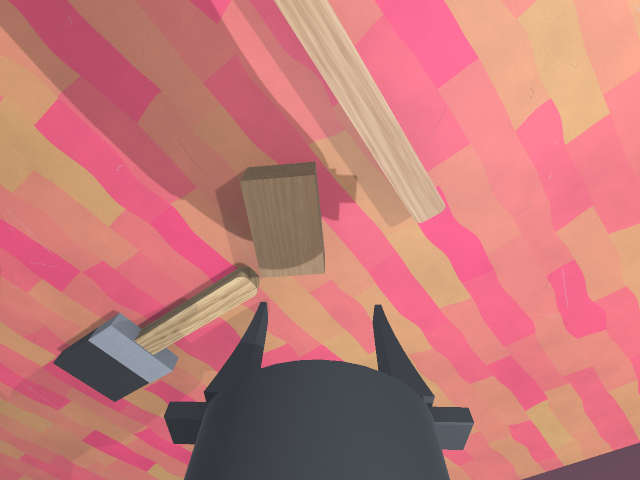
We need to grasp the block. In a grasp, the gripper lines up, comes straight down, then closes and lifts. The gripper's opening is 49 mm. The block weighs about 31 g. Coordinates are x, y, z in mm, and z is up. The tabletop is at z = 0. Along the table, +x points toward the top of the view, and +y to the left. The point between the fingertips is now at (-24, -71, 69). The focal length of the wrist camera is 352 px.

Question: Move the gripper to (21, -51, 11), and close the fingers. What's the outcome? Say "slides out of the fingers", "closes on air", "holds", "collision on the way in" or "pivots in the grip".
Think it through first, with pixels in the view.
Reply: Open fingertips: (239, 173) and (330, 174)
Their height above the table: 11 mm
Way in: clear.
The fingers overlap it by 11 mm from their tips.
Width at the pads: 38 mm
Once gripped, the pads press on it head-on.
Weight: about 31 g
Center of mass: (287, 221), 29 mm horizontally from the middle of where it's gripped
The pads can hold that.
Answer: holds

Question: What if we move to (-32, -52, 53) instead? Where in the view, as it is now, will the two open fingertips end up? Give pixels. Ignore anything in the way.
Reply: (235, 301) and (330, 303)

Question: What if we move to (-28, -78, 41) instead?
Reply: (289, 281) and (380, 283)

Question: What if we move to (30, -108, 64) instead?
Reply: (352, 200) and (475, 202)

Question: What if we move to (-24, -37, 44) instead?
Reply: (209, 277) and (302, 279)
